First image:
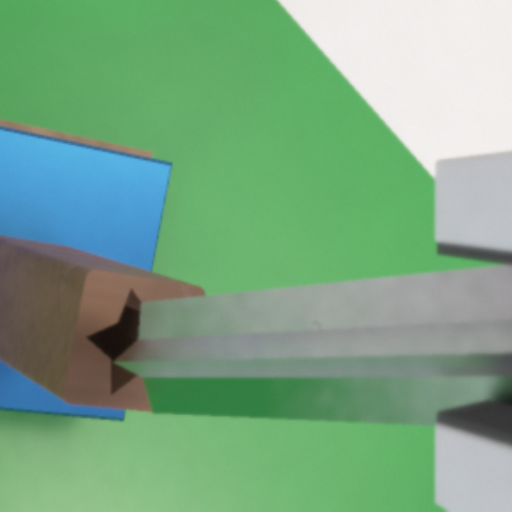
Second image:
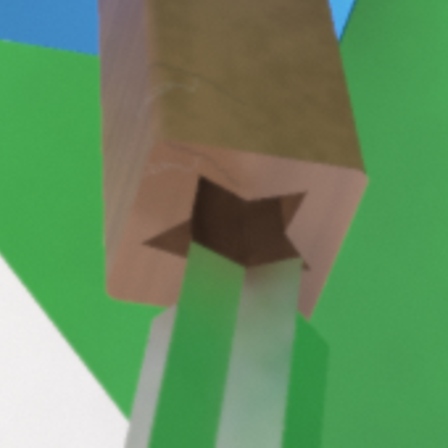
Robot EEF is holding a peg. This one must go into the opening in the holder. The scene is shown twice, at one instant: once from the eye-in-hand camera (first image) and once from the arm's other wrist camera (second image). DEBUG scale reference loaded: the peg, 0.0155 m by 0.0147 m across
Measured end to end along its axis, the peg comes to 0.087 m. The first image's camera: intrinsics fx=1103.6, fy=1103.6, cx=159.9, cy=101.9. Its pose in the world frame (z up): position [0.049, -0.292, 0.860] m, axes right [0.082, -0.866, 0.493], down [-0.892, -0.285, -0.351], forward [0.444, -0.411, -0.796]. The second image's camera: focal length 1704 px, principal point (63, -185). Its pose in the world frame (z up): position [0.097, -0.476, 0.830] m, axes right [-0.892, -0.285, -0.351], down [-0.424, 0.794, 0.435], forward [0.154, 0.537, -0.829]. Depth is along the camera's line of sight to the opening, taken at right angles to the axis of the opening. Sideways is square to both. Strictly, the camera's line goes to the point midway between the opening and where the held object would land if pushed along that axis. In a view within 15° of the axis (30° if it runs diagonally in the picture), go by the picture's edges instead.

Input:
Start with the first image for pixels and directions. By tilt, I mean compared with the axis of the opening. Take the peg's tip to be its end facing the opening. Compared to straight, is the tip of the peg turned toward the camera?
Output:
Yes

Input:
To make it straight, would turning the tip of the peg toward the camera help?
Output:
No

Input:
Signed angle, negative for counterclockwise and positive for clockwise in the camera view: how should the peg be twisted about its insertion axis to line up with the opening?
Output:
12°

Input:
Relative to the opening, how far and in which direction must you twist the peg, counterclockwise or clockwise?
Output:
Twist it 12° clockwise.

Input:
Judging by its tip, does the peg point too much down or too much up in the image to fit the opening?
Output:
down

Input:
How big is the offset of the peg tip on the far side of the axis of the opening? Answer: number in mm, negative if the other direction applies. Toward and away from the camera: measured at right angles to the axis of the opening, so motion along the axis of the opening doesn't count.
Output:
0

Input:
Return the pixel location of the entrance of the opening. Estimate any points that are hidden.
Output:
(136, 343)

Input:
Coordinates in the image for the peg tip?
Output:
(161, 355)

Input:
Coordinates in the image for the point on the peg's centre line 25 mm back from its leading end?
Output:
(273, 351)

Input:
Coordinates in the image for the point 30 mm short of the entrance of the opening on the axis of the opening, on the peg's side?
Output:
(240, 389)

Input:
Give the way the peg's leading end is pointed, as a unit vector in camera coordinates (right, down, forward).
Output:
[-0.56, 0.20, 0.80]

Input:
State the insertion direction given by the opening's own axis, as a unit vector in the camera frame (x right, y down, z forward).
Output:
[-0.46, 0.00, 0.89]

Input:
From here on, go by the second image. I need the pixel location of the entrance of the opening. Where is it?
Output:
(233, 236)

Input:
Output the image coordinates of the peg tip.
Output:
(242, 309)

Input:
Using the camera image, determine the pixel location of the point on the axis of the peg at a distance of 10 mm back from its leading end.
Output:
(229, 391)

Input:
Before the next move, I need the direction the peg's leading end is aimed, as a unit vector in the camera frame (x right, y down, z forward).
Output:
[0.20, -0.41, 0.89]

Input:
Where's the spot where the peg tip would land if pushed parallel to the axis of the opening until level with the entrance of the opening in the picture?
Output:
(234, 237)

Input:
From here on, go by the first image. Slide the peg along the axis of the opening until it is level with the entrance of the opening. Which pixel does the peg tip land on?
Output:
(135, 343)
